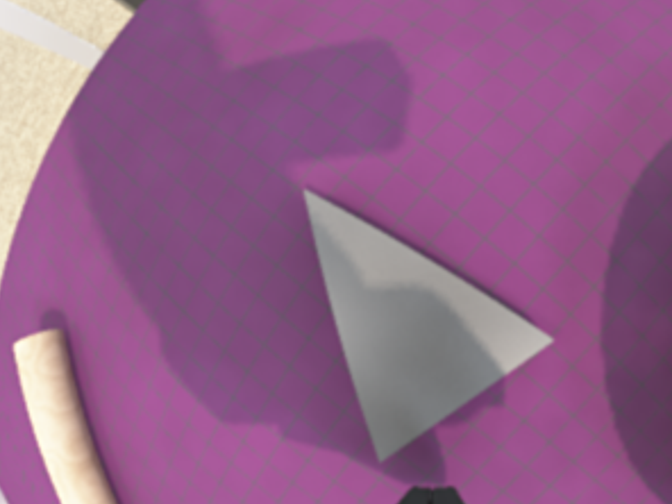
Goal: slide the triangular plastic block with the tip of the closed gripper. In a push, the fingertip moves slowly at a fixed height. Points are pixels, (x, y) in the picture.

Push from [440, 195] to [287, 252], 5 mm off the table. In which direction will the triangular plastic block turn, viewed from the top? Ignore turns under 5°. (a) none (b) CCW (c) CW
b
